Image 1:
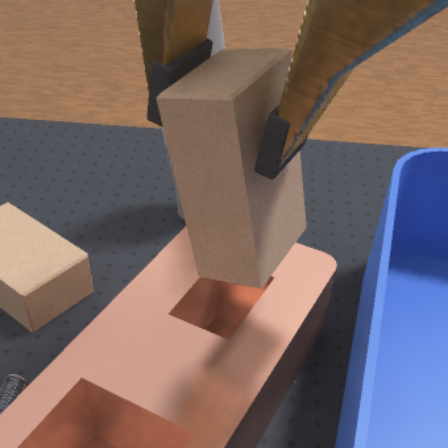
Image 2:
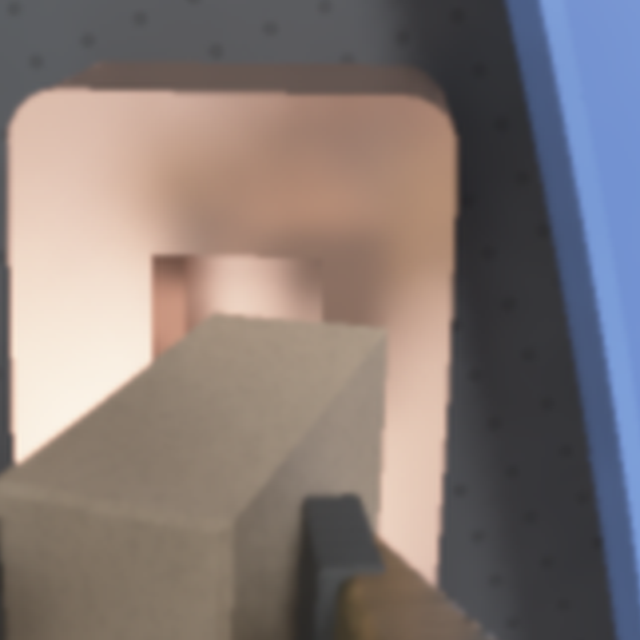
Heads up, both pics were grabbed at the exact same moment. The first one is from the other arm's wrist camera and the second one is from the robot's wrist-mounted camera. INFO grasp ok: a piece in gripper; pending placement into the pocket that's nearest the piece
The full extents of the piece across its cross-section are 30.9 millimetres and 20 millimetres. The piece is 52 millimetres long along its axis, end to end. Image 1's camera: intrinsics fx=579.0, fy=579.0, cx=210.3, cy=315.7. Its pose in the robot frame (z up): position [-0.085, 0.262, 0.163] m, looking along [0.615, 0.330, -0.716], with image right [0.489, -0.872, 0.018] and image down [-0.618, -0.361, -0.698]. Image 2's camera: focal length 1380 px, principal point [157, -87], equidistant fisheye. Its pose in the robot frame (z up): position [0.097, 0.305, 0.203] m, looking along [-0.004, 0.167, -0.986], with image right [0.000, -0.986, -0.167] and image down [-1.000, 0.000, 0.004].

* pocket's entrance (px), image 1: [223, 295]
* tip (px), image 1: [254, 253]
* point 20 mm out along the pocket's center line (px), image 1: [225, 246]
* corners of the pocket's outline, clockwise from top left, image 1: [218, 256], [274, 277], [229, 340], [167, 314]
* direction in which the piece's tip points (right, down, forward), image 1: [0.18, 0.76, 0.63]
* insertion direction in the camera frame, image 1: [-0.02, 0.70, 0.72]
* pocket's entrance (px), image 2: [235, 378]
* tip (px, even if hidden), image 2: [298, 446]
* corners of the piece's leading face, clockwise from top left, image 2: [223, 317], [382, 333], [371, 569], [221, 547]
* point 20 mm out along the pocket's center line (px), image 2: [215, 434]
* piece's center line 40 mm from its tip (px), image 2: [166, 605]
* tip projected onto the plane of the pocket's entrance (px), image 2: [310, 383]
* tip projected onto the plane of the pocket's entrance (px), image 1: [249, 306]
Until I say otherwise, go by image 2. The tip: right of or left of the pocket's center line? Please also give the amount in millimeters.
right, 9.6 mm
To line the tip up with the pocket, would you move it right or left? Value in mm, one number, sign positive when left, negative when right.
9.6
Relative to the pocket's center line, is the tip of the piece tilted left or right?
right
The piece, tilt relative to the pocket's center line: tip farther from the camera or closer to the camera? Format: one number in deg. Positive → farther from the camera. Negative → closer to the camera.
-3
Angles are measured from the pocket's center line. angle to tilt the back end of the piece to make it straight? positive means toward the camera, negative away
+3°
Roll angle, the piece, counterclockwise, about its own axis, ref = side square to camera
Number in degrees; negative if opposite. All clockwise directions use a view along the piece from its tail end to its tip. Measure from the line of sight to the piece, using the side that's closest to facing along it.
34
